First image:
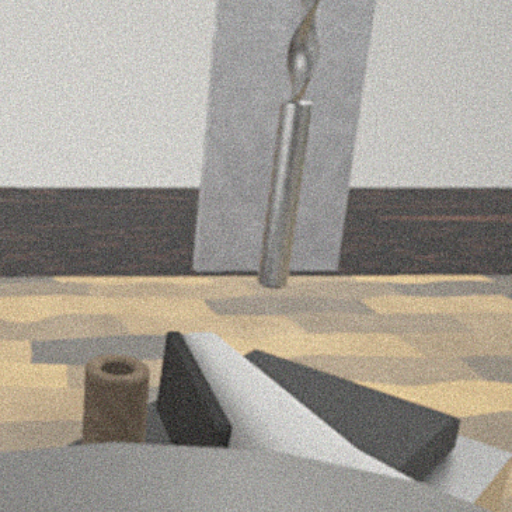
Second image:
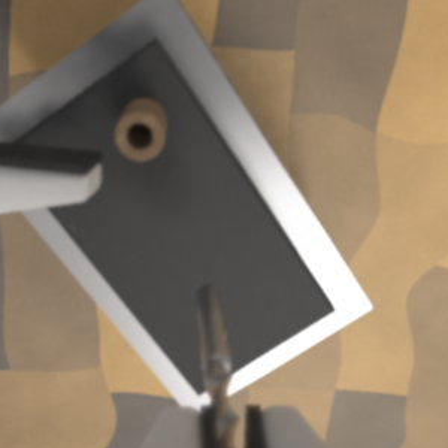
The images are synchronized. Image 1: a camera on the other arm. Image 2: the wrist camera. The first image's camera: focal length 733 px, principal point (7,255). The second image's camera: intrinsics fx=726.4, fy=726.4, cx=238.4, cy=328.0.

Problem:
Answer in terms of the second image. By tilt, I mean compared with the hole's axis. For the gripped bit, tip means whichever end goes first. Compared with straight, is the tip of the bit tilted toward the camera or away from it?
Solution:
The tip is tilted 2° toward the camera.
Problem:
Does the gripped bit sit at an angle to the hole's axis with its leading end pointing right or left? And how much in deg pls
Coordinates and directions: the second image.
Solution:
2 degrees left
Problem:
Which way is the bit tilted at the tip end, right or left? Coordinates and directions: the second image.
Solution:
Left
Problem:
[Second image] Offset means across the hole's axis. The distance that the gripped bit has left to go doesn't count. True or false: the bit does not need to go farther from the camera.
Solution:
True
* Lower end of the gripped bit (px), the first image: (271,285)
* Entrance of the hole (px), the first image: (117,366)
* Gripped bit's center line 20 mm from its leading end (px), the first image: (287,167)
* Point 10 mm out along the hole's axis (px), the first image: (121,304)
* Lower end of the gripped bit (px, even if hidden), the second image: (207,294)
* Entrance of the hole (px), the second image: (139,136)
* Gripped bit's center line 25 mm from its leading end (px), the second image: (215,352)
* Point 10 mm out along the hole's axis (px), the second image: (136,146)
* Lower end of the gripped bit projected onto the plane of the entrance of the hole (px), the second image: (206,281)
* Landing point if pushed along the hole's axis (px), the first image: (266,325)
